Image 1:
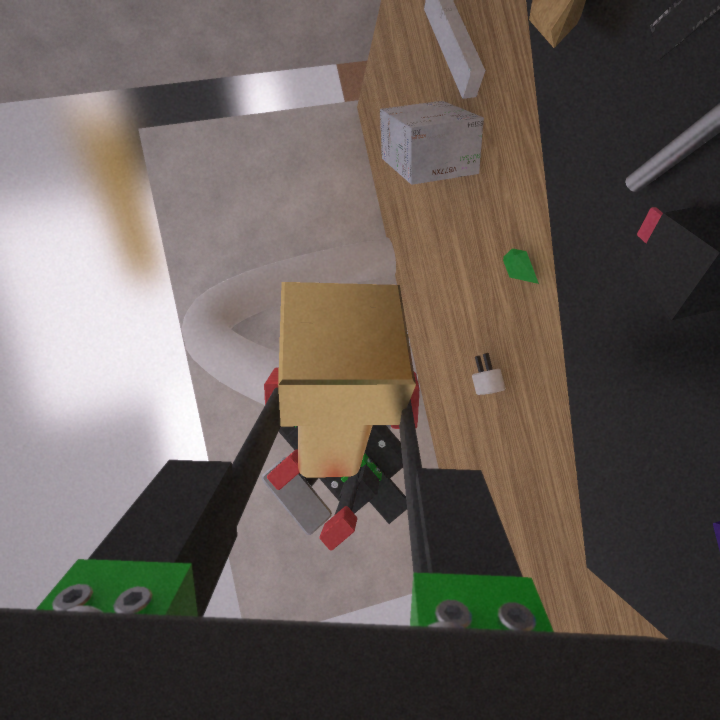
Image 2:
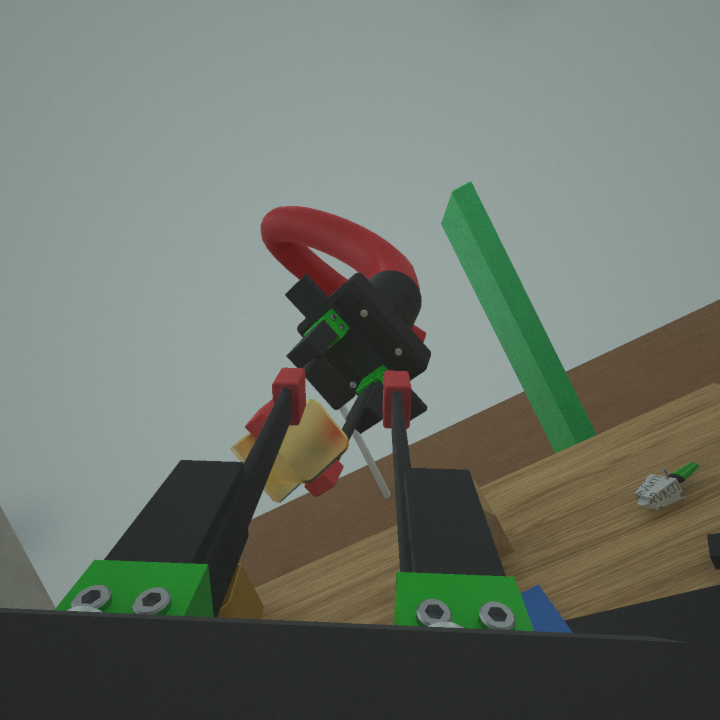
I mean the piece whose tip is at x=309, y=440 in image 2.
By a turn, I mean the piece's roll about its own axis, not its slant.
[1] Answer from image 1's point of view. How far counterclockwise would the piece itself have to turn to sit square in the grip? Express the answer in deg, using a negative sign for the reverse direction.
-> -6
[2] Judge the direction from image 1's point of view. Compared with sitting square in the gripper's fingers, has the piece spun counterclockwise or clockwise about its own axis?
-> Counterclockwise
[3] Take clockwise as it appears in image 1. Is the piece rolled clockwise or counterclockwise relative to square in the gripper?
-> Counterclockwise
